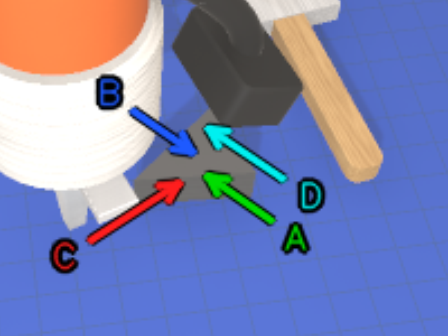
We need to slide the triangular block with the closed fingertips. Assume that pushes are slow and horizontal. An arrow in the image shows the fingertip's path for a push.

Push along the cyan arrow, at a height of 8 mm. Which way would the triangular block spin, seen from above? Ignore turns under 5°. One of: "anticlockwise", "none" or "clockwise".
anticlockwise
